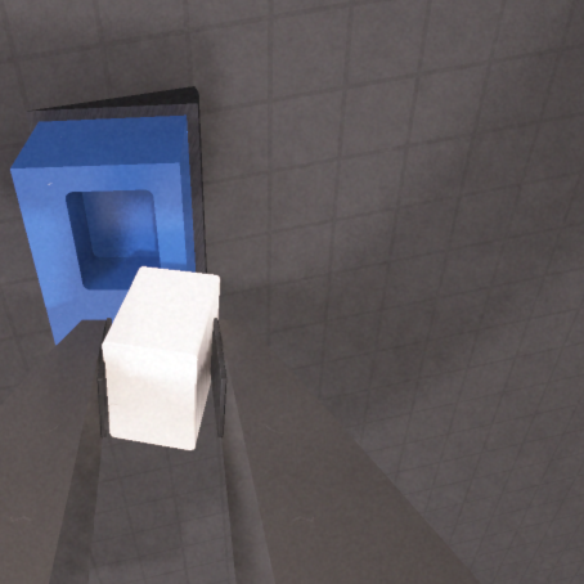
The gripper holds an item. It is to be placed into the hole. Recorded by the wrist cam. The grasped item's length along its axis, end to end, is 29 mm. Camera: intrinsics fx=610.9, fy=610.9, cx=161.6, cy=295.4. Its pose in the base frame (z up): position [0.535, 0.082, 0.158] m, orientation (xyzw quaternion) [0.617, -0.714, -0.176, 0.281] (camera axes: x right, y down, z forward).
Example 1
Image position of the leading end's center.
(179, 317)
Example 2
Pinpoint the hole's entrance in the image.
(116, 243)
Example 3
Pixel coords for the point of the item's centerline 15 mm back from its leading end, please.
(165, 356)
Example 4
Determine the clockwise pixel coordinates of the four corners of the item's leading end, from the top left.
(139, 265), (220, 274), (215, 364), (142, 354)
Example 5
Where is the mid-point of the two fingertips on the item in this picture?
(162, 344)
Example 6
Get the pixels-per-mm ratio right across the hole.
4.1
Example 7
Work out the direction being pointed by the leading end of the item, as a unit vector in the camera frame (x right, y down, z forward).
[0.23, -0.56, 0.80]
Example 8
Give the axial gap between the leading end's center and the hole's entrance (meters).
0.0096
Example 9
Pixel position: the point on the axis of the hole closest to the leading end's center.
(109, 266)
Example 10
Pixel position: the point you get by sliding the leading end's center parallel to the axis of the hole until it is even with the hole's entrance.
(181, 292)
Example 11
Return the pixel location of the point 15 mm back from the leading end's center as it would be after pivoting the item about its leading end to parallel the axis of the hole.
(174, 360)
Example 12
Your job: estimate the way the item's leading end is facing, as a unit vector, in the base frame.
[-0.07, -0.40, -0.91]
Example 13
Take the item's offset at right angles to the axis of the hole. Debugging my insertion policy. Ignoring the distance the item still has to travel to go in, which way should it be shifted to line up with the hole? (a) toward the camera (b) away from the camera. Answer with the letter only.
a
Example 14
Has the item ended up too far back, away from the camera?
Yes
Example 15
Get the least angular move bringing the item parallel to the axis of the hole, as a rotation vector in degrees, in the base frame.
[8, -4, 1]
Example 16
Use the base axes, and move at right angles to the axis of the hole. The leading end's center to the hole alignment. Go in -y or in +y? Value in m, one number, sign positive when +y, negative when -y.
0.0145
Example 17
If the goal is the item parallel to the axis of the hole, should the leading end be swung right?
no
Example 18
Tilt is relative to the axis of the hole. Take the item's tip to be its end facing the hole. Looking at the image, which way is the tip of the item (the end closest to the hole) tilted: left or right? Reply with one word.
right
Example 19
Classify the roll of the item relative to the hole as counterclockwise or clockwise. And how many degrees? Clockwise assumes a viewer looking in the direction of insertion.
3.4 degrees clockwise
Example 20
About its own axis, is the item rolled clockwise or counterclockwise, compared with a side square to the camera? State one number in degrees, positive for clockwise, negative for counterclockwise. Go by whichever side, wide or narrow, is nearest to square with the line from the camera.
-15.2
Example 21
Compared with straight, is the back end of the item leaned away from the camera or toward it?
Toward the camera
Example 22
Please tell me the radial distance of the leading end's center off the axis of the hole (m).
0.0215
